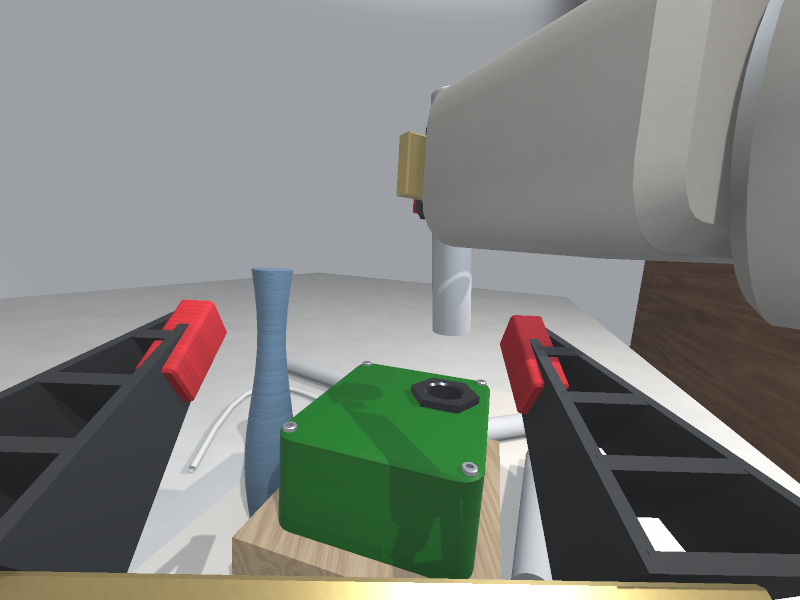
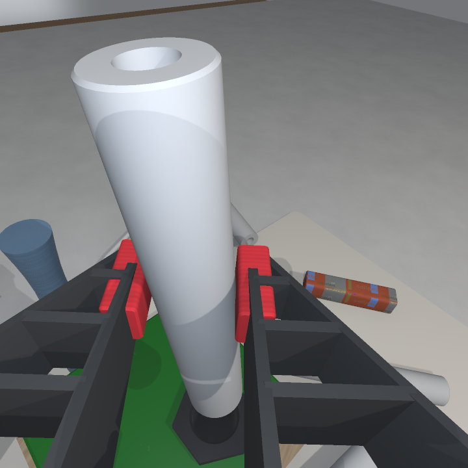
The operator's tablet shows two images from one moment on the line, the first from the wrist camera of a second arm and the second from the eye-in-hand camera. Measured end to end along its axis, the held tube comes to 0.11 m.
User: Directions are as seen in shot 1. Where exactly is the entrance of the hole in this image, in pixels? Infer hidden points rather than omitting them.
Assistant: x=444, y=390
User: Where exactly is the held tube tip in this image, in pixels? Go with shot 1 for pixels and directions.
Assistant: x=451, y=330
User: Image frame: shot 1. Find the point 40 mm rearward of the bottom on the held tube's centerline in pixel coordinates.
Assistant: x=451, y=251
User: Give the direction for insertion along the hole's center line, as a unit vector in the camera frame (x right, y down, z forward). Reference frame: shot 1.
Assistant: [-0.07, 0.99, 0.15]
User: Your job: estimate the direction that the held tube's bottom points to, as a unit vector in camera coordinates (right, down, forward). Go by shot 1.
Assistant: [0.03, 0.98, 0.20]
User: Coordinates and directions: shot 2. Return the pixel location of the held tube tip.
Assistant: x=215, y=388
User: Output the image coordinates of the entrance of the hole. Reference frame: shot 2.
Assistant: x=214, y=415
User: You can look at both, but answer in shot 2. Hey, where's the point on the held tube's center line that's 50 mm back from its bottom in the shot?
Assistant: x=199, y=312
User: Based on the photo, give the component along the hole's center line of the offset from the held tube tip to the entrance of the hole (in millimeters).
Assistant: 33 mm
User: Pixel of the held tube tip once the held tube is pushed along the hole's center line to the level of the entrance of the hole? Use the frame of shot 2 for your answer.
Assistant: x=213, y=418
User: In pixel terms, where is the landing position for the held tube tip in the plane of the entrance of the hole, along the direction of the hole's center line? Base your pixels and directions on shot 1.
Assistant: x=445, y=391
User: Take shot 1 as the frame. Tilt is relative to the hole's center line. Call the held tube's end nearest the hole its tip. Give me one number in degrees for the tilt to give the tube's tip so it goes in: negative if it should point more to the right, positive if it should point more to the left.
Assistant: +5°
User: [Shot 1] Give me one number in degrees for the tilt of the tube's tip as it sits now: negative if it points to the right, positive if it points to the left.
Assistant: -5°
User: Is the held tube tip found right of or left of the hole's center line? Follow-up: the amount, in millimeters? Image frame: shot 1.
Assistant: right, 1 mm
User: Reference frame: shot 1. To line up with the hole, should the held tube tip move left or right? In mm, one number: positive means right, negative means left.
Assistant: -1
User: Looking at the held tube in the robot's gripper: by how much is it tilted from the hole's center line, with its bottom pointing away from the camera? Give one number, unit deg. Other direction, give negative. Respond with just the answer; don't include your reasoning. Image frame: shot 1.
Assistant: 4
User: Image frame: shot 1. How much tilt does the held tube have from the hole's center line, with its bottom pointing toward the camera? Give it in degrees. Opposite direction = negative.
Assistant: -4
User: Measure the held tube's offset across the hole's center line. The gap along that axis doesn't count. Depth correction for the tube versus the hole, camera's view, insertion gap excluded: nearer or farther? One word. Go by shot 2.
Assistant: farther
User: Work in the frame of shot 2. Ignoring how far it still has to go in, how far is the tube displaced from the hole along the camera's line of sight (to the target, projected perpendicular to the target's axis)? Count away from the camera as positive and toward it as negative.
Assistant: -1 mm
